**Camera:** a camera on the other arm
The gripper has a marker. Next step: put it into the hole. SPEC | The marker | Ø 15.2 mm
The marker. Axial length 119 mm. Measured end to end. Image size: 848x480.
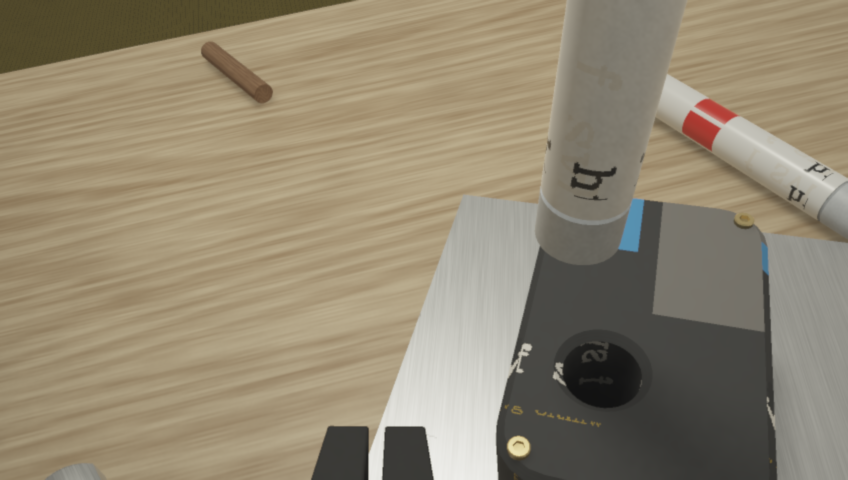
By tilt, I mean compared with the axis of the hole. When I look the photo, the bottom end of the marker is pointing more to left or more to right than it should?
left
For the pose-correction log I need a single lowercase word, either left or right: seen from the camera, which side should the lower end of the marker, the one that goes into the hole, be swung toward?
right
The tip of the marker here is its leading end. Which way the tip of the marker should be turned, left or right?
It should be turned to the right.
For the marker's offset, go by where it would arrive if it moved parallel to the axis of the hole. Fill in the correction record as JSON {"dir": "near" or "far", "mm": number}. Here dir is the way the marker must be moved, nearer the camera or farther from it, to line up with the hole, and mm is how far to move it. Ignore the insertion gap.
{"dir": "near", "mm": 7}
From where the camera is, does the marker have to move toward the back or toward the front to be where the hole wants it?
front
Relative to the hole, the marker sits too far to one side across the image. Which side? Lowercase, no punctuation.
left
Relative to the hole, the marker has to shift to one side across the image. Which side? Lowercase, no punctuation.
right
